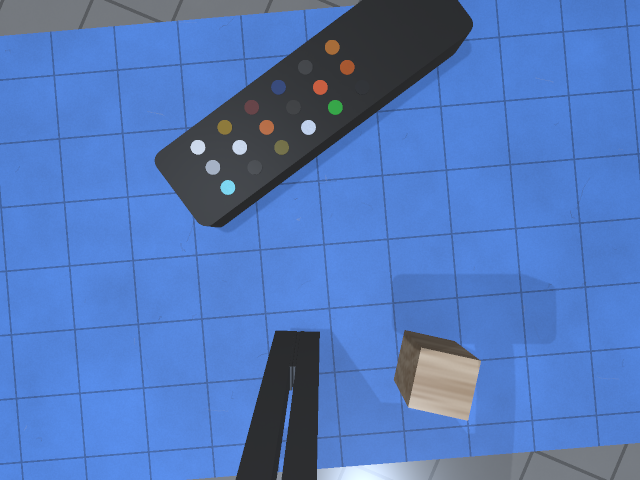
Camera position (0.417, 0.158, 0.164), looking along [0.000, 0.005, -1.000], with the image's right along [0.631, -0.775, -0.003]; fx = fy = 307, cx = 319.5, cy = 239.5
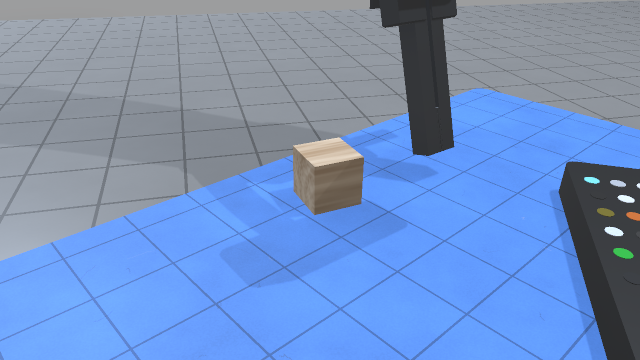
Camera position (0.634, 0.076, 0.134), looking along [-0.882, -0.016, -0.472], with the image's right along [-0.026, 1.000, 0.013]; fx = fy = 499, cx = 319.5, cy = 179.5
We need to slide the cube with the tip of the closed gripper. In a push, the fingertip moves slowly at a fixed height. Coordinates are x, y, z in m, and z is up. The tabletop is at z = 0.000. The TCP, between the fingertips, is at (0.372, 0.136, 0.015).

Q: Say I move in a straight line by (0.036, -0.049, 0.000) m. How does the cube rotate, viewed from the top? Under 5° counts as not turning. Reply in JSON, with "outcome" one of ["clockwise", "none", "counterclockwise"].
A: {"outcome": "clockwise"}

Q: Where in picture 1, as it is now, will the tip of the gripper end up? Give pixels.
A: (421, 348)

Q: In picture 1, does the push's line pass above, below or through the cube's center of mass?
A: Above it
